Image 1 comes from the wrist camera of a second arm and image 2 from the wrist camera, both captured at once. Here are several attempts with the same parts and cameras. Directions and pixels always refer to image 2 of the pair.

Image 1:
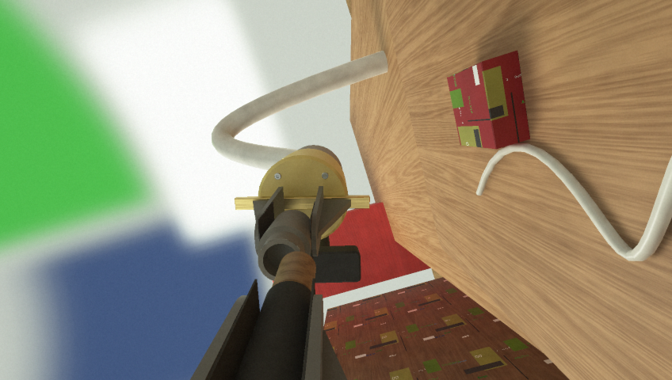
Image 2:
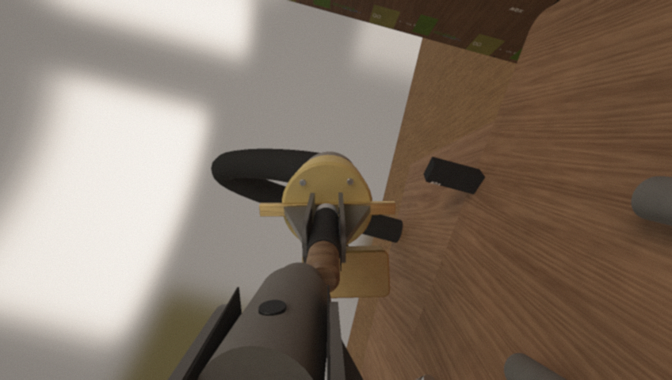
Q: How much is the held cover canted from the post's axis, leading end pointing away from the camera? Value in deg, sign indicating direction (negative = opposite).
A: +7

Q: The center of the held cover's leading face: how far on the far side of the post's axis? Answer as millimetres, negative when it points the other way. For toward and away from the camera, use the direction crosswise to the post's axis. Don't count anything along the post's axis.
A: +1.3
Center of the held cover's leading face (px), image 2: (299, 286)
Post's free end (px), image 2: (321, 280)
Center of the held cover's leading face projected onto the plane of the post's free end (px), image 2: (301, 280)

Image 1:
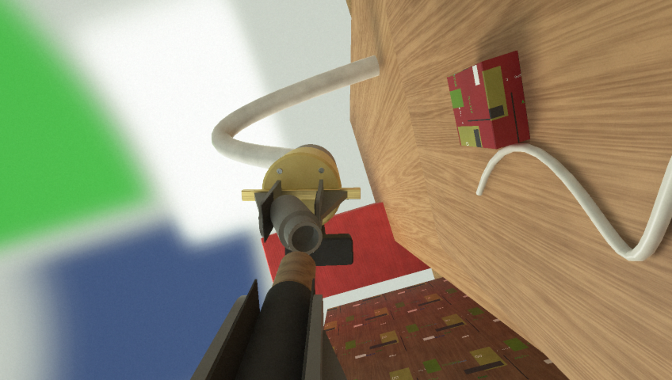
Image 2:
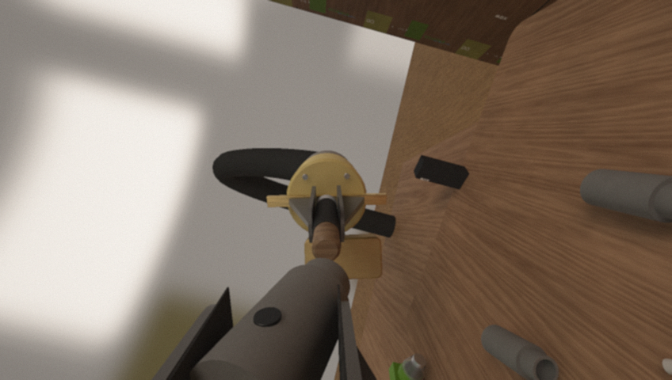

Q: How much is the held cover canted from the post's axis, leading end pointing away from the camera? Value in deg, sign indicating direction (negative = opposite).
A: 0

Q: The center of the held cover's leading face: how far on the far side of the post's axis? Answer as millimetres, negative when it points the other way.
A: -3.1
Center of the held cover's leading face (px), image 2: (325, 281)
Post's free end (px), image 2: (326, 250)
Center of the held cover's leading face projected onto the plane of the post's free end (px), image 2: (325, 244)
